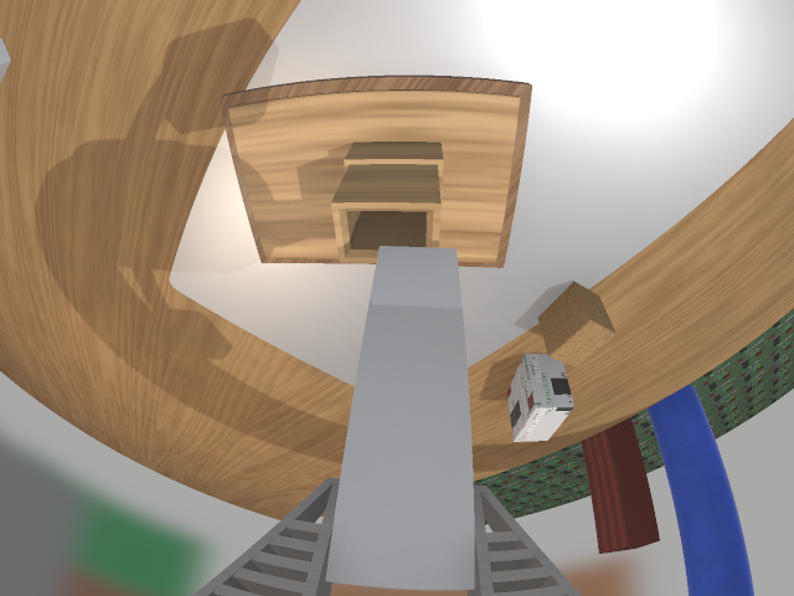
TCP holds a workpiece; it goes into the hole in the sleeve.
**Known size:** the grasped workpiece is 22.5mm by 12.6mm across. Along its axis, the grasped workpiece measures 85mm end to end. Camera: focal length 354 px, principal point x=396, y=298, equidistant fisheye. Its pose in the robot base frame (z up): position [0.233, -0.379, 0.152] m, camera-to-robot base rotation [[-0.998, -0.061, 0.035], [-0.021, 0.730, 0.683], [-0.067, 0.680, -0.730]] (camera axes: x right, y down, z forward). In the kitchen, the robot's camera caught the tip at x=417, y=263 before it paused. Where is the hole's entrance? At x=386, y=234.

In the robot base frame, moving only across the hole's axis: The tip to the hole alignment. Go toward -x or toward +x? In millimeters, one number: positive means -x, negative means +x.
-9.8
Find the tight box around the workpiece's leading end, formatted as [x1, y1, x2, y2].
[379, 245, 456, 281]
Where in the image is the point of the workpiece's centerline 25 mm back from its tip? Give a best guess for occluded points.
x=414, y=324
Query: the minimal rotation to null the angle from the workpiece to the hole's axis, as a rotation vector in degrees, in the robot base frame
[0, 0, 0]
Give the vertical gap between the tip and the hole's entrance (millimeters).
5.3 mm
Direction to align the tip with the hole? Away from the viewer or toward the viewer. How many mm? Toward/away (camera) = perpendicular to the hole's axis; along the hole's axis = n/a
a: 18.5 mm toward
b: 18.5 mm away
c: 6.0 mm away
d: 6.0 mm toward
d
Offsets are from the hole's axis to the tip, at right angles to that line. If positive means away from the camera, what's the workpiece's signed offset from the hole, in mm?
+6.0 mm
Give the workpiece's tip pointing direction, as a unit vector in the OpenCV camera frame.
[0.07, -0.68, 0.73]
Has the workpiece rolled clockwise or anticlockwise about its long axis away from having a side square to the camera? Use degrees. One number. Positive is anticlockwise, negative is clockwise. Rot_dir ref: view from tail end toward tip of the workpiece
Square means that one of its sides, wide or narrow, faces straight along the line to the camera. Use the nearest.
0
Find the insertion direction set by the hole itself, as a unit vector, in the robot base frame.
[0.00, 0.00, -1.00]
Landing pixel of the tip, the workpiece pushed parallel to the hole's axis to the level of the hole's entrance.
x=417, y=253
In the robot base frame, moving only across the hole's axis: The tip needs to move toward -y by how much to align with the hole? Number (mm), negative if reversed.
6.5
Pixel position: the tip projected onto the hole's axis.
x=385, y=244
